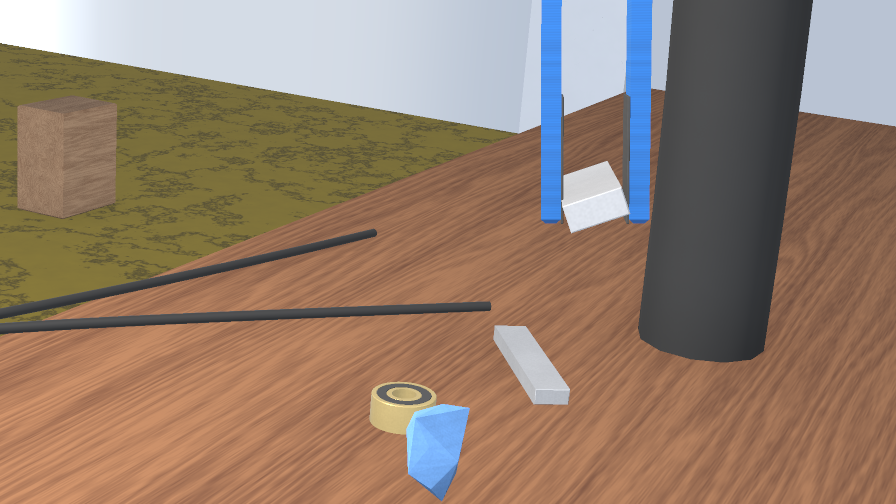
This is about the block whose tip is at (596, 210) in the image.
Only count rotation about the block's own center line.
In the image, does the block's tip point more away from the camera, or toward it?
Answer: toward
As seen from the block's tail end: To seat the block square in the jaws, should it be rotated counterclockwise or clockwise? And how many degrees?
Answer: counterclockwise, 19°
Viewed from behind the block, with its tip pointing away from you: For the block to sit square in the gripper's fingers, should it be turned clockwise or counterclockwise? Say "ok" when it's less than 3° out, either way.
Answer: counterclockwise
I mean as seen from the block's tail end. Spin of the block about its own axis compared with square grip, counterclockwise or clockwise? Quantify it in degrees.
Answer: clockwise, 19°
